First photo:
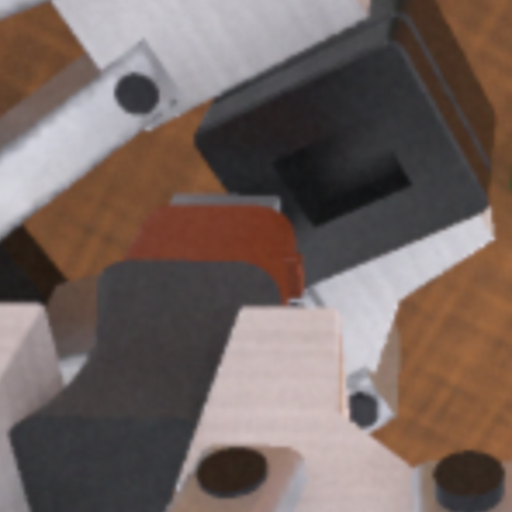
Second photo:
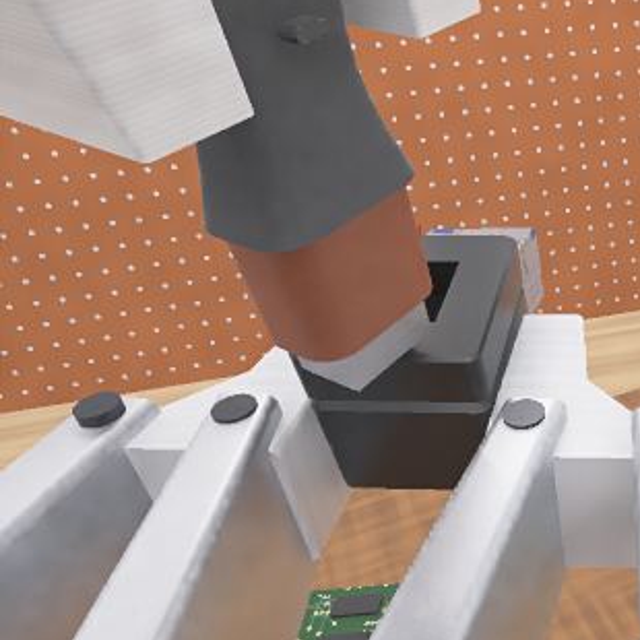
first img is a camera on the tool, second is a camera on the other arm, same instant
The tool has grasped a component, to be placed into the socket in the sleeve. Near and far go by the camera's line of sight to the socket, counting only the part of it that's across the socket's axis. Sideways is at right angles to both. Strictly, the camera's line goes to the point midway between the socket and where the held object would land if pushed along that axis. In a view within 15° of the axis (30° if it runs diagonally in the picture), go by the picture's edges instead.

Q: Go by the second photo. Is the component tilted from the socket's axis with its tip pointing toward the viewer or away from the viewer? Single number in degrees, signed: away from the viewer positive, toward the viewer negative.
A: -1

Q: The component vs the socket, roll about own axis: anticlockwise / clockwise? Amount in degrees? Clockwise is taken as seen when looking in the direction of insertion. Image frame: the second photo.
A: clockwise, 26°

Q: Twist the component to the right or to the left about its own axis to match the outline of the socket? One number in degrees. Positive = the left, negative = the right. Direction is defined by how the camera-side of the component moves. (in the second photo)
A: -26

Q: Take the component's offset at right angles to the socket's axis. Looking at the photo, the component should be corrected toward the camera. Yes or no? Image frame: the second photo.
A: No

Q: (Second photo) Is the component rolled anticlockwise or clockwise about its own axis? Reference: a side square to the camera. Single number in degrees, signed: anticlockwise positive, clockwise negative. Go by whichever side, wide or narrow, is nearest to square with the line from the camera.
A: 34

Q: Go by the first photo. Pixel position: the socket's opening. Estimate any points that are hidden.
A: [342, 174]

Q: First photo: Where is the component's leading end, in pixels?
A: [232, 225]

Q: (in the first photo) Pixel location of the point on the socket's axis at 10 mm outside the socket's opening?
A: [328, 220]

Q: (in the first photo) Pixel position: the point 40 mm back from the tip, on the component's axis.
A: [128, 463]

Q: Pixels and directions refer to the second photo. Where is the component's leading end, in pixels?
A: [369, 350]

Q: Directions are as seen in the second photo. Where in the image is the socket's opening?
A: [412, 289]

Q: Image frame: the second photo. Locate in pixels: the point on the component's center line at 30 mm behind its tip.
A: [266, 61]

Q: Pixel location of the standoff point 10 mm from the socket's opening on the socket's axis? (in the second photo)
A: [391, 216]

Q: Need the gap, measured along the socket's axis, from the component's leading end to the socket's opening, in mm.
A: 1.7 mm

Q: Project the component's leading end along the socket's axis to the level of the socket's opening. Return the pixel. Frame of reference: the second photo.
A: [373, 362]

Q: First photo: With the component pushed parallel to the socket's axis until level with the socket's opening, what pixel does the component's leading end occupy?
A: [235, 217]
